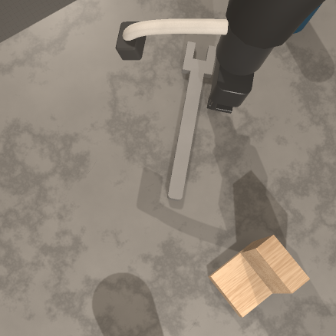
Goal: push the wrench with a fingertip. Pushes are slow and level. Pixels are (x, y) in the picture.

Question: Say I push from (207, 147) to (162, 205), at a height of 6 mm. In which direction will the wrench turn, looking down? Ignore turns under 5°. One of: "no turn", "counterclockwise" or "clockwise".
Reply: clockwise
